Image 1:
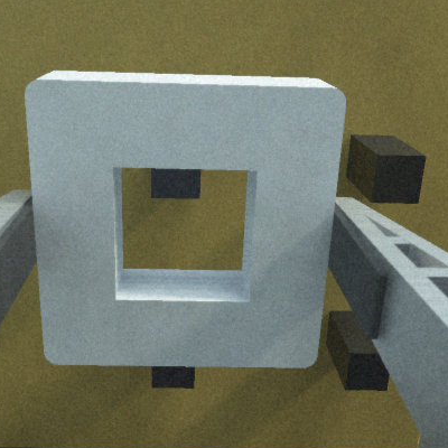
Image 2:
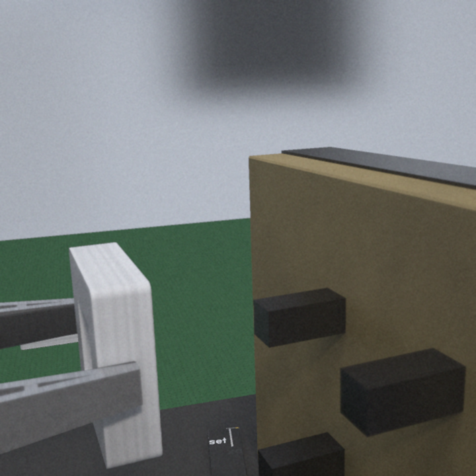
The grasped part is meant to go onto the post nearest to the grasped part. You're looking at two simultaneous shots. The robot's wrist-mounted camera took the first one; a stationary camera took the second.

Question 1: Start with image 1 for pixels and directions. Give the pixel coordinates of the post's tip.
x=176, y=174
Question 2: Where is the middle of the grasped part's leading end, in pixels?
x=183, y=212
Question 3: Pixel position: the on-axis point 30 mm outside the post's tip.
x=174, y=205
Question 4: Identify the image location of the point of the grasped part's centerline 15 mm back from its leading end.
x=184, y=235
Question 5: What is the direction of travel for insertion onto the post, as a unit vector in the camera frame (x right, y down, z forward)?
[-0.03, -0.40, 0.92]
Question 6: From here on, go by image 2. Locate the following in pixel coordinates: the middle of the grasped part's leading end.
x=137, y=340
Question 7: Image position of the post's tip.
x=261, y=323
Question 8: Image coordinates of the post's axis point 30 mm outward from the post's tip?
x=178, y=338
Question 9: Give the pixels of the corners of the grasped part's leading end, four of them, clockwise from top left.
x=115, y=240, x=150, y=283, x=163, y=459, x=127, y=381
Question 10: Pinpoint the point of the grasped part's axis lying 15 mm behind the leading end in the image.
x=89, y=348
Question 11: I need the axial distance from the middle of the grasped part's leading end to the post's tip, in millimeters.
44 mm
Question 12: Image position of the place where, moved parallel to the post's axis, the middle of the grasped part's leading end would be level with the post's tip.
x=263, y=317
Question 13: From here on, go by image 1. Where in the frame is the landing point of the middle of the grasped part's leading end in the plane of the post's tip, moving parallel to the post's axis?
x=183, y=164
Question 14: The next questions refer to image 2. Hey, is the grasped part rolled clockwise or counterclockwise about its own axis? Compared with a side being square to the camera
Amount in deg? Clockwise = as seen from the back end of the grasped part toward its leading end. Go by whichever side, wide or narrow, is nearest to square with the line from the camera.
Clockwise, 23°
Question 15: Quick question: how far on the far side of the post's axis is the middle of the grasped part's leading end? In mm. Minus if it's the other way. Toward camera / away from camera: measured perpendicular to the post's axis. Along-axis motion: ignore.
-3
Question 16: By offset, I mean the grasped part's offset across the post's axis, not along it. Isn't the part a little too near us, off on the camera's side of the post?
Yes
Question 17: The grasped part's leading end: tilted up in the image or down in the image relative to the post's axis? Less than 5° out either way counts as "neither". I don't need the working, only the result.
neither
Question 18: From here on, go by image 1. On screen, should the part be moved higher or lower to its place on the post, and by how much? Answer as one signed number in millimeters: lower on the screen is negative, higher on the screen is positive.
-3 mm
